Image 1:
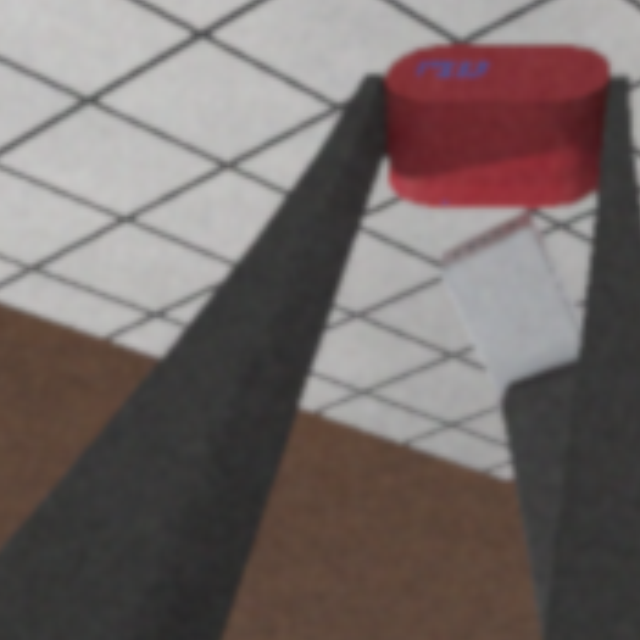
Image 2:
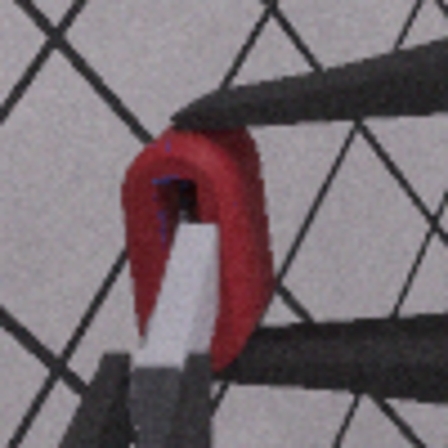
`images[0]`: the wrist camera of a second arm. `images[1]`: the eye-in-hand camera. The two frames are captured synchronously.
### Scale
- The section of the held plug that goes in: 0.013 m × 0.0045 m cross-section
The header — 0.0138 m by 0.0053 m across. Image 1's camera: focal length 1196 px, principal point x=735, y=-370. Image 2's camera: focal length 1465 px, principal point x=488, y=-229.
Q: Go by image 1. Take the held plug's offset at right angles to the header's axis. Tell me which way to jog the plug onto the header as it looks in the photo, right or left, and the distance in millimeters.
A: Left, 1.4 millimeters

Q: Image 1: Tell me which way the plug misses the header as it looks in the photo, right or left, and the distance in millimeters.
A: Right, 1.4 millimeters

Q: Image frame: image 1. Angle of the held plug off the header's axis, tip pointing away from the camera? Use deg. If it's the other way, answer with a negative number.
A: 6

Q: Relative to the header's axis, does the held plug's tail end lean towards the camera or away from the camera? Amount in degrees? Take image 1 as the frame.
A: 6 degrees towards

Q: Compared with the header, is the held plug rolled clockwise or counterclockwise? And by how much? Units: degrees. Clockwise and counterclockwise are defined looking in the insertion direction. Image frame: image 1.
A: 11 degrees clockwise

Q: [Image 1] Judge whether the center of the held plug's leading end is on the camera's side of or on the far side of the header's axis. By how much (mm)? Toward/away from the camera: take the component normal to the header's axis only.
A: 3.9 mm to the camera's side

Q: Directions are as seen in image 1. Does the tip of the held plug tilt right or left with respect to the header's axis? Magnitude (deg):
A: 22 degrees left

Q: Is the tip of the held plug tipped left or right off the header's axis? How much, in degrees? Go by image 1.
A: 22 degrees left
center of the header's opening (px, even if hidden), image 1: x=474, y=183
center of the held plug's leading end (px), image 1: x=485, y=239
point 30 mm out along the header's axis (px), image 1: x=476, y=379
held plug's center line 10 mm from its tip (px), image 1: x=514, y=301
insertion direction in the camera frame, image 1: [0.02, -0.99, -0.16]
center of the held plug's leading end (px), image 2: x=199, y=264
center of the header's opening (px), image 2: x=181, y=234
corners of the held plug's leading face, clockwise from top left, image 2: x=179, y=220, x=217, y=222, x=218, y=306, x=182, y=304
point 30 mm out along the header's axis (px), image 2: x=100, y=330
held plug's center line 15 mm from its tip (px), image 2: x=175, y=359
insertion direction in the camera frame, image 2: [0.07, -0.02, 1.00]
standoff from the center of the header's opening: 5.6 mm
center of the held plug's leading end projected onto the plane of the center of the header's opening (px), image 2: x=211, y=248
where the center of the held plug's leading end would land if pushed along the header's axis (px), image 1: x=485, y=200

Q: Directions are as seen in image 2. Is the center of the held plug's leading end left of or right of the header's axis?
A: right

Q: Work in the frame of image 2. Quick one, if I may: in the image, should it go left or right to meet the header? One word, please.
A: left
